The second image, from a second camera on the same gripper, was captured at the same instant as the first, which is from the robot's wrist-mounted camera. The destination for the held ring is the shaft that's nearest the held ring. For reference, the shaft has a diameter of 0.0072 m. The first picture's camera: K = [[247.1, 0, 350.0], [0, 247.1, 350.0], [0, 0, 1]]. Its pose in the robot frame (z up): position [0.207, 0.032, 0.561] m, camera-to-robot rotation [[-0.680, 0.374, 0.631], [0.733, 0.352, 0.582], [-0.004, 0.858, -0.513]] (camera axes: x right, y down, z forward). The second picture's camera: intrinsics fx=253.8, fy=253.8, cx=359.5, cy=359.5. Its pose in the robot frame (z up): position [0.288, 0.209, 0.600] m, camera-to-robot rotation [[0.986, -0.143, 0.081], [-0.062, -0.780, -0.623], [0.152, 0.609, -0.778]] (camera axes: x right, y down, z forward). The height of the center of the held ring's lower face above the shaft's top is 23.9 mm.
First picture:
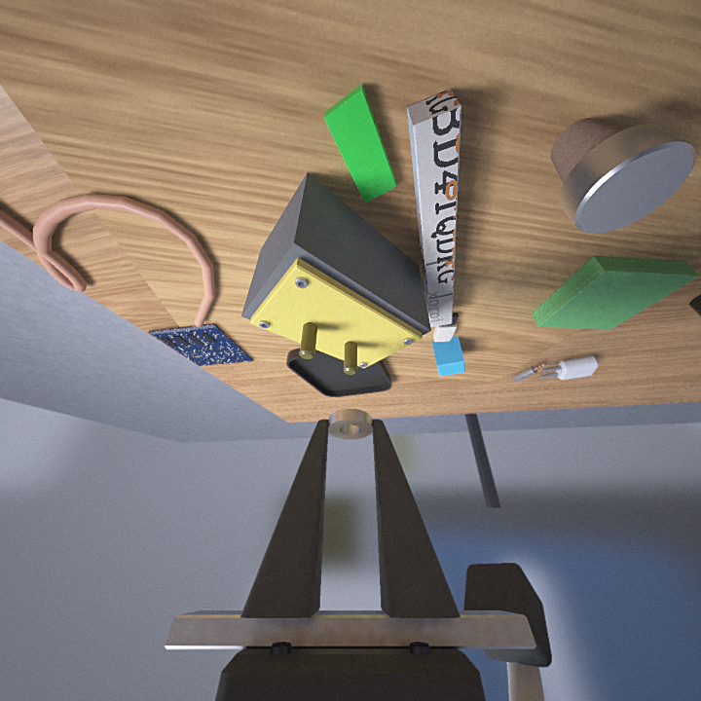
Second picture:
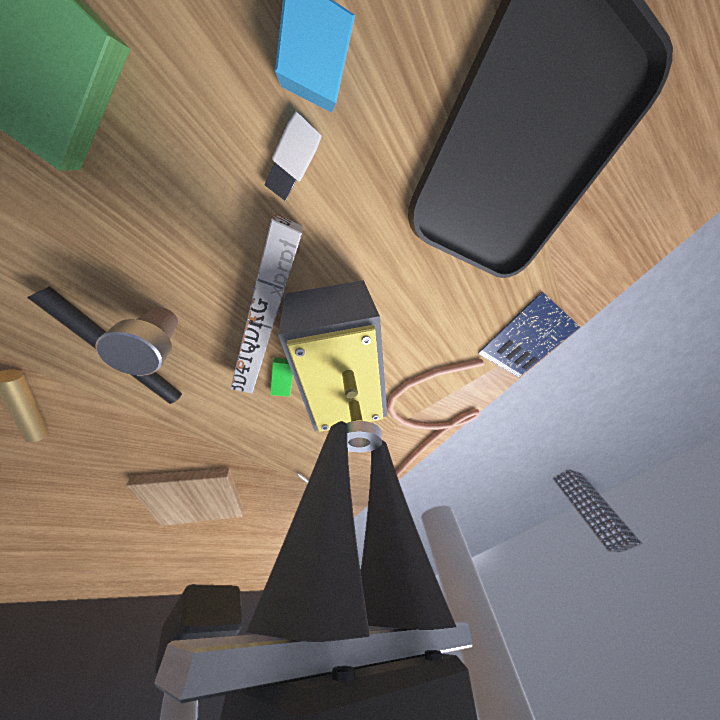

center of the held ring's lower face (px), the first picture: (350, 419)
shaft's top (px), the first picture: (350, 372)
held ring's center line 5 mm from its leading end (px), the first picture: (350, 429)
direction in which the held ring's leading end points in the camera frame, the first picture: [0.00, -0.73, 0.68]
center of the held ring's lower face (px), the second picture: (359, 431)
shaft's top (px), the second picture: (351, 394)
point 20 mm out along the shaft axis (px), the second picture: (357, 425)
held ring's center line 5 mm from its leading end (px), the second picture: (359, 442)
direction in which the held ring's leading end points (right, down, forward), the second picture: [0.00, -0.73, 0.68]
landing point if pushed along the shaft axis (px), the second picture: (352, 394)
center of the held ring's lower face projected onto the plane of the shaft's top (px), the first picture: (350, 373)

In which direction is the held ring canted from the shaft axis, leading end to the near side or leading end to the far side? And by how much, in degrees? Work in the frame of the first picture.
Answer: far side, 12°

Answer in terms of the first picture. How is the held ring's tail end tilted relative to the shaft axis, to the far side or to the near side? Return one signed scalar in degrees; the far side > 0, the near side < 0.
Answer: -12

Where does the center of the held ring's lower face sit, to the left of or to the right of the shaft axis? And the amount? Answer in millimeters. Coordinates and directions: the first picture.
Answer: 0.0 mm

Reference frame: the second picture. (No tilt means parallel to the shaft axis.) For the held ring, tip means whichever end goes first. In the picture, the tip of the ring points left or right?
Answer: right
